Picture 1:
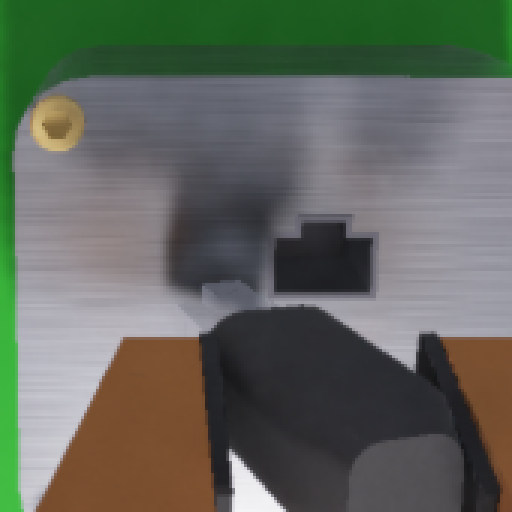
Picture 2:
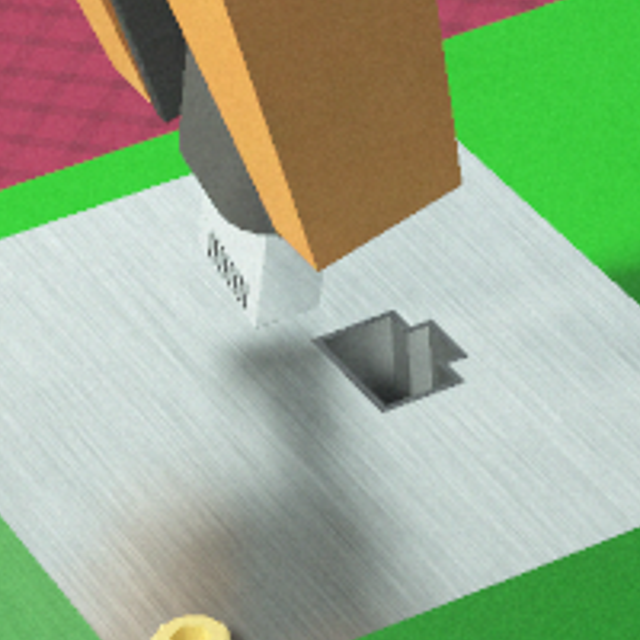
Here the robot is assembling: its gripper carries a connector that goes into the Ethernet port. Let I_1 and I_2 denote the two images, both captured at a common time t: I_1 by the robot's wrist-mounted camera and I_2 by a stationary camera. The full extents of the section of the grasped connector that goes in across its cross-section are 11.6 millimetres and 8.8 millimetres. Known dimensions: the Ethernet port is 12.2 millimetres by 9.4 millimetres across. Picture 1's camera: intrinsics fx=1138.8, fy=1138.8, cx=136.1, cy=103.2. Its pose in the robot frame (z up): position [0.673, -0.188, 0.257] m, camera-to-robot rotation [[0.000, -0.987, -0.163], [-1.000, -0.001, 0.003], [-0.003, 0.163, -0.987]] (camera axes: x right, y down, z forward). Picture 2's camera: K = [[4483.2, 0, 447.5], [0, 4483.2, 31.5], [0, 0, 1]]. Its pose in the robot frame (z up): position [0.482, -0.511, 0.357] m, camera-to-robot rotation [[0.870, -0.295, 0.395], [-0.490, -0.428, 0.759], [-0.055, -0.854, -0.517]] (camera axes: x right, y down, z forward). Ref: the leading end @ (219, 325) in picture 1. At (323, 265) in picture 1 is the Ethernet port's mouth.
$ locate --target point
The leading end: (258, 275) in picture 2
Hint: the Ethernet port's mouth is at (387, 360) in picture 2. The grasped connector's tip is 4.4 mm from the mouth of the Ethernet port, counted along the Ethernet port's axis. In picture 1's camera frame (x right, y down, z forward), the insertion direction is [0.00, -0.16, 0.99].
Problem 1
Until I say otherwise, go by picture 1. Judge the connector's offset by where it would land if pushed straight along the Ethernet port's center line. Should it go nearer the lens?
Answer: Yes
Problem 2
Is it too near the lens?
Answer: No
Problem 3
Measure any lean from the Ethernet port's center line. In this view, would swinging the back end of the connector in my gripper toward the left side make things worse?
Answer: No
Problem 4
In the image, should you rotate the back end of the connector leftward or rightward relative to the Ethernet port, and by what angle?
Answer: Leftward, 16.6°
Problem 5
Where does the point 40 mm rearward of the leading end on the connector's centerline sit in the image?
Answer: (383, 470)
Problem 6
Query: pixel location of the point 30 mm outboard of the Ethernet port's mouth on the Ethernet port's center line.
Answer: (371, 357)
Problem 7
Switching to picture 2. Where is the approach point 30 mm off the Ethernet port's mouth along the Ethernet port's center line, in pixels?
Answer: (366, 82)
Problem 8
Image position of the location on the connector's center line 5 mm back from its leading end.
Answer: (262, 239)
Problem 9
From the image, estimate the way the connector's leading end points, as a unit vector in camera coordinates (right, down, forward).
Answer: [-0.11, 0.69, 0.71]
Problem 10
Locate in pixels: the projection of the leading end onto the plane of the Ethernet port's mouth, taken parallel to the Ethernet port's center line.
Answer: (261, 314)
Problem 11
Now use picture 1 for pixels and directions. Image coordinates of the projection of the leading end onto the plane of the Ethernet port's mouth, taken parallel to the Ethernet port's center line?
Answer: (217, 312)
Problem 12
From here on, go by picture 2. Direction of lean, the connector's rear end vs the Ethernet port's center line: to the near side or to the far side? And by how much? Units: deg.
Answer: near side, 15.2°
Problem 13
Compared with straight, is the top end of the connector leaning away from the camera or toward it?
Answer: Toward
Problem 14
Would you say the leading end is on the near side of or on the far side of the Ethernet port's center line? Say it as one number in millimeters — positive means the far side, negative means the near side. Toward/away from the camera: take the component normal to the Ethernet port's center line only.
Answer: 9
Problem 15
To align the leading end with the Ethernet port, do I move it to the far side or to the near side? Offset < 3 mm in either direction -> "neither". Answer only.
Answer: near side
